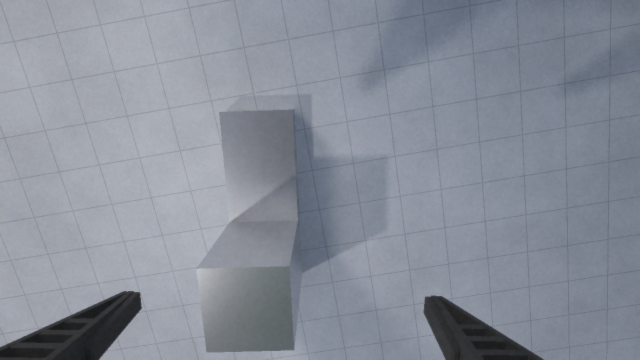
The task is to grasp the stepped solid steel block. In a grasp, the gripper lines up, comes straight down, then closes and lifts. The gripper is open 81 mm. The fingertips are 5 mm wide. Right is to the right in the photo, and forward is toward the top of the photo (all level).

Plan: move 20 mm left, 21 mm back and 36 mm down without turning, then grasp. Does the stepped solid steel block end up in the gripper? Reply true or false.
false

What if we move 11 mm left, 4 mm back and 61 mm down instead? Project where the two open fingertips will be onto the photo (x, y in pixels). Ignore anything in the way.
(183, 233) and (360, 236)

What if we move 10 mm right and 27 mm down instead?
(205, 258) and (430, 262)

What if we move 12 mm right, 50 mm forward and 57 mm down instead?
(224, 113) and (422, 116)

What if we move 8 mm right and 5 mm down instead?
(177, 290) and (446, 295)

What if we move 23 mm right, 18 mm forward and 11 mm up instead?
(204, 260) and (534, 265)

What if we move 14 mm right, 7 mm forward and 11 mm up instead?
(171, 298) and (491, 303)

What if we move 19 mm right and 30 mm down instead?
(233, 254) and (452, 257)
